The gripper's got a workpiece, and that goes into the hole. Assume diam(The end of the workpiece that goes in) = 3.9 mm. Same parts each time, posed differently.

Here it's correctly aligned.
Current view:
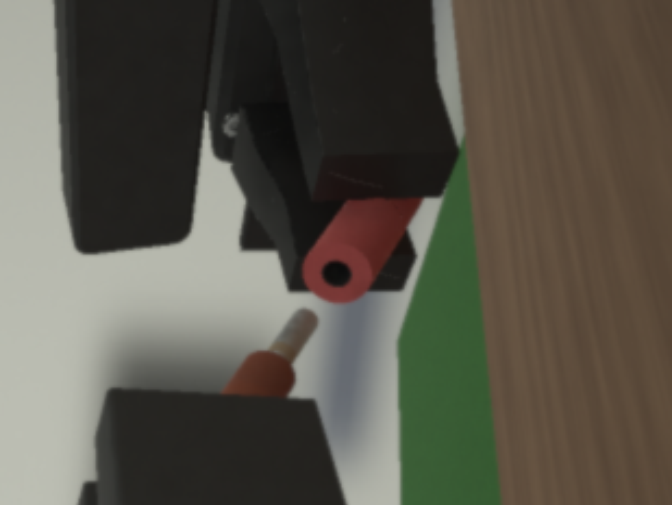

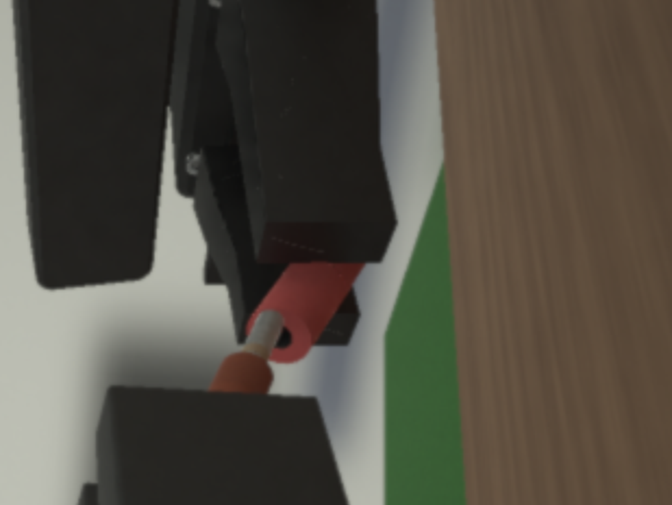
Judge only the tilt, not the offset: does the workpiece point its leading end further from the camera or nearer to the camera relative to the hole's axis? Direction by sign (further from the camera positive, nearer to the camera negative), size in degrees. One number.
+4

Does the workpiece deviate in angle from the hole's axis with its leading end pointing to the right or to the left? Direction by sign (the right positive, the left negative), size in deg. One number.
-7

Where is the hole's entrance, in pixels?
(278, 336)

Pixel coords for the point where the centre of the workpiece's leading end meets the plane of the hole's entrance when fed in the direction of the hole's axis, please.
(278, 310)
